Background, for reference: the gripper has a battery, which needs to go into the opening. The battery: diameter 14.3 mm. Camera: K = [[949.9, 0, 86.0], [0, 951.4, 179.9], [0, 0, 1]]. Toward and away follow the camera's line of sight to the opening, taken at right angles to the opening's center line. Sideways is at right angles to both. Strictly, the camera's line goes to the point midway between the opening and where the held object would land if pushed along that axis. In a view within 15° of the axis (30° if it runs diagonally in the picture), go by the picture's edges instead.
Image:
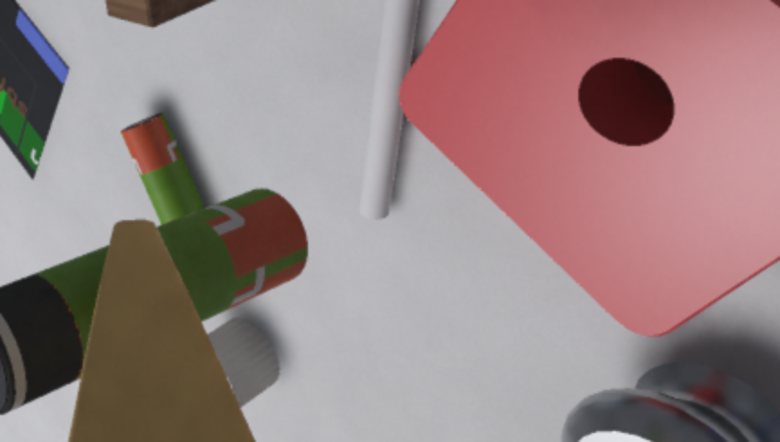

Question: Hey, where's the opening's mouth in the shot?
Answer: (624,102)
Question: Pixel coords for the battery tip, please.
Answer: (272,234)
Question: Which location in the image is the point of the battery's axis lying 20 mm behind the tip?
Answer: (169,278)
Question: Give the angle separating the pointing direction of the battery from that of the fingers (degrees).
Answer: 54.1
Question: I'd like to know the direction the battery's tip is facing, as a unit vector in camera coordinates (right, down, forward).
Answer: [0.81, -0.27, 0.53]
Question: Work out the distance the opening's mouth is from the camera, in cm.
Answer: 17.1 cm
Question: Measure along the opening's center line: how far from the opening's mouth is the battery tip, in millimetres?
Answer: 57.0 mm
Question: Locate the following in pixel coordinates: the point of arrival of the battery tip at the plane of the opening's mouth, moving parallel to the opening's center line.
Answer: (501,92)
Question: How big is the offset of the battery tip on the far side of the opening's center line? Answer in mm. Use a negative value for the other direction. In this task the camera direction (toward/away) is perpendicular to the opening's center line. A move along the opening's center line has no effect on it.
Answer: 17.2
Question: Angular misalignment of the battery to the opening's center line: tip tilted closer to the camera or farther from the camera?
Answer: Farther
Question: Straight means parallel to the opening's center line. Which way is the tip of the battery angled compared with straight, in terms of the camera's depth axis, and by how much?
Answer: Away from the camera, 6.3°
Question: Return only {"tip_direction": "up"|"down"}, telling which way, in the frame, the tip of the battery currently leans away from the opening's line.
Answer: {"tip_direction": "down"}
